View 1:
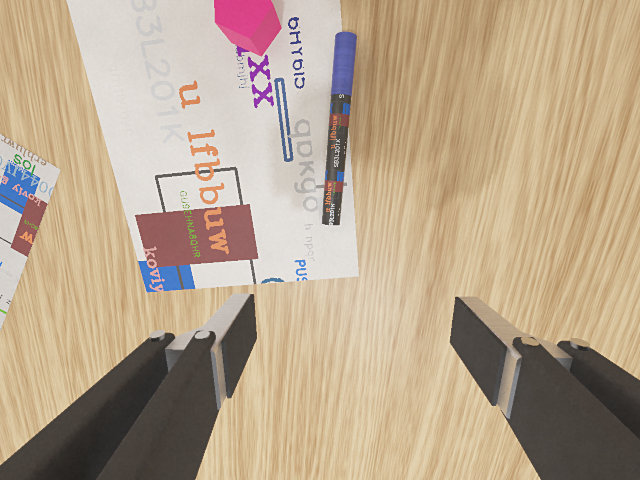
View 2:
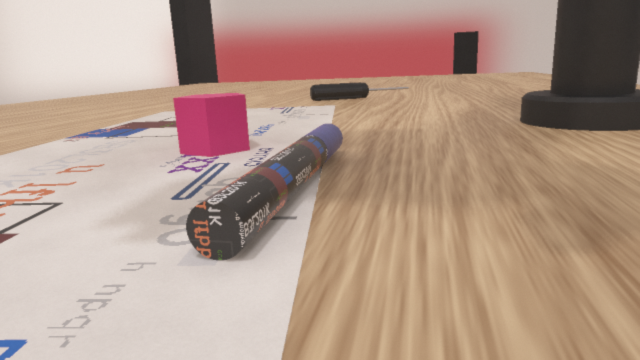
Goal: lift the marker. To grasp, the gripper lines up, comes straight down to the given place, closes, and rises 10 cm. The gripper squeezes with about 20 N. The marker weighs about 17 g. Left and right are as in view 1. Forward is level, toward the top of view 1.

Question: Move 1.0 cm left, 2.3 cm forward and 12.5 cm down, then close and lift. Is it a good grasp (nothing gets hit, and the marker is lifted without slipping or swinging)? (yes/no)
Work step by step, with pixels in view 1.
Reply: Open fingertips: (280, 219) and (384, 219)
Their height above the table: 0.4 cm
Way in: clear.
The fingers overlap it by 1.2 cm from their tips.
Width at the pads: 1.6 cm
Once gripped, the pads press on it head-on.
Weight: about 17 g
Center of mass: (337, 137), 6.5 cm horizontally from the middle of where it's gripped
The pads can hold that.
Answer: yes

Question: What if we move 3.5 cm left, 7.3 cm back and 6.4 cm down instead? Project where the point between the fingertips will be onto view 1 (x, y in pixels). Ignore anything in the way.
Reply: (296, 359)

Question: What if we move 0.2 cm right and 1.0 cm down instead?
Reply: (355, 307)
